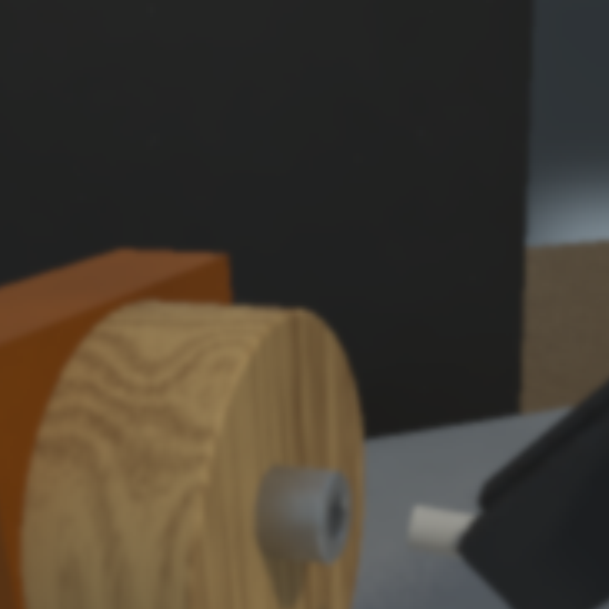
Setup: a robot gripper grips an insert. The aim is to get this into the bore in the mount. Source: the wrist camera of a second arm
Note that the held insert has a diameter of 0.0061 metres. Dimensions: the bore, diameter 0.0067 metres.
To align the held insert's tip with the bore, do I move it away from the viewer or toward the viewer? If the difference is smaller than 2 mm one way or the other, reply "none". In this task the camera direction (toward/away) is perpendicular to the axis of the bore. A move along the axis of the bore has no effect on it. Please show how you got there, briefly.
Tip at (413, 527), bore at (337, 517)
Gap along the axis ≈ 9.6 mm
Pushed straight in, it lands at (347, 520)
Its miss has a component of 10.5 px away from the viewer
Scale that way ≈ 2.31 px/mm
Offset = 10.5 / 2.31 = 4.5 mm
Answer: toward
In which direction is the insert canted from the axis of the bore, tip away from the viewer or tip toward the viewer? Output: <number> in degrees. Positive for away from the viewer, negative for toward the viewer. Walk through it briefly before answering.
If it were straight, the insert would be seen about 75° from end-on
It's seen about 81° from end-on
Its rear end leans 81 - 75 = 6° away from the viewer, so its tip points toward the viewer
Answer: -6
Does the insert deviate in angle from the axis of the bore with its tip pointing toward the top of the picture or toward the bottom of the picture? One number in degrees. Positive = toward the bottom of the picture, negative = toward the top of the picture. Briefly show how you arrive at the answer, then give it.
Tip at (413, 527)
10 mm back along its center line: (484, 539)
If it were straight, that would be at (484, 534)
The difference has a component of 4.7 px toward the bottom of the picture
At about 7.35 px/mm, that's 4.7 / 7.35 = 0.6 mm
Its rear end leans asin(0.6 / 10) = 3° that way, so its tip points toward the top of the picture
Answer: -3
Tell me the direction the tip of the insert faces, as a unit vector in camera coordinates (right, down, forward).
[-0.98, -0.17, 0.14]
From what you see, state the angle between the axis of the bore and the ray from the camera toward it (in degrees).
71 degrees
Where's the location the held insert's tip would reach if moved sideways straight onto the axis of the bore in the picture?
(404, 524)
